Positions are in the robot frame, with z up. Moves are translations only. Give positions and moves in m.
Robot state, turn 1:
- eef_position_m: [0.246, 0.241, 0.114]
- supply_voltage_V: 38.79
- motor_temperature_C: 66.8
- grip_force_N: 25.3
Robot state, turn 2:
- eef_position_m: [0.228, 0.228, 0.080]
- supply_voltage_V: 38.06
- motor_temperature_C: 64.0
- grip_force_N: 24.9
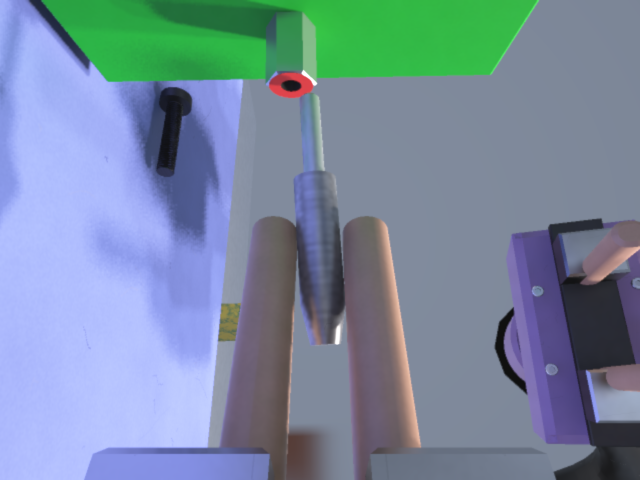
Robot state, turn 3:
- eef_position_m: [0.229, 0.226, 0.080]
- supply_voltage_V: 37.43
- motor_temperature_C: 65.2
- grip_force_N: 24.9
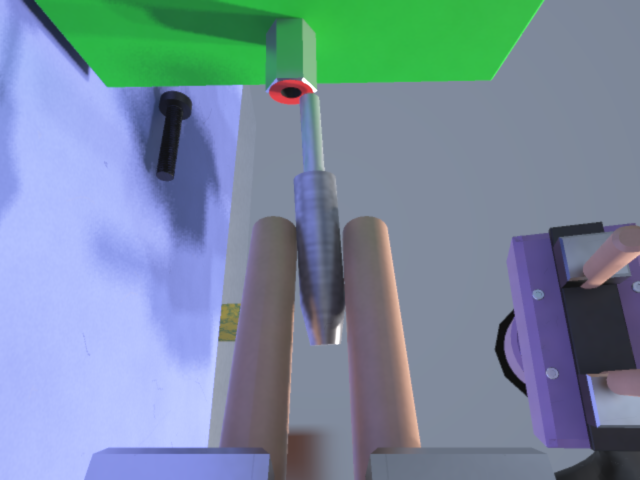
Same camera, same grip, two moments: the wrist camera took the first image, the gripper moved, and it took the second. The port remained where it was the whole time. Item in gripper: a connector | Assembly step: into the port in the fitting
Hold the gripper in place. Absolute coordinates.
[0.229, 0.226, 0.080]
